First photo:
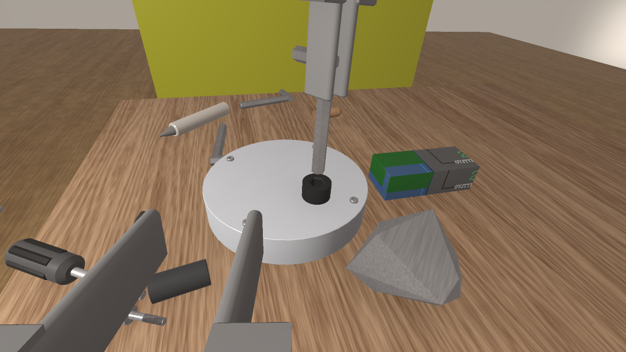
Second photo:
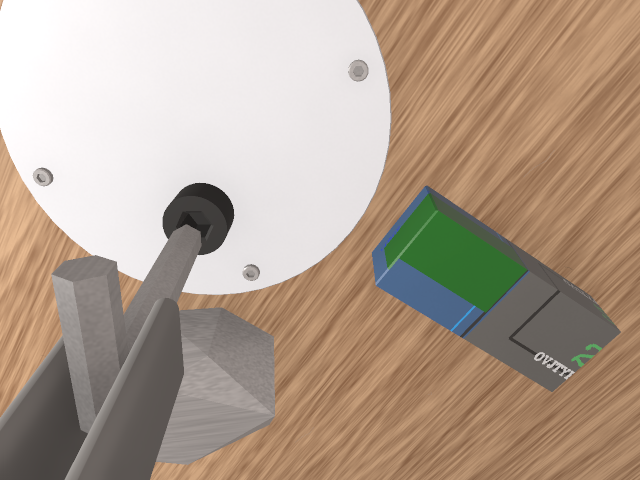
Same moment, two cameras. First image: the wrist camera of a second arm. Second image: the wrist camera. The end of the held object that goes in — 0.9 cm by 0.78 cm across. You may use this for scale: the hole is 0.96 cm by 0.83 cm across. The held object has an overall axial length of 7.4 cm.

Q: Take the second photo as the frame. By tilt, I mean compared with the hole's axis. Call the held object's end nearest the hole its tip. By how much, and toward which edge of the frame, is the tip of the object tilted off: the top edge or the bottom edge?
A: 3° toward the bottom edge
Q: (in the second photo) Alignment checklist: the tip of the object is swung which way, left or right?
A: left
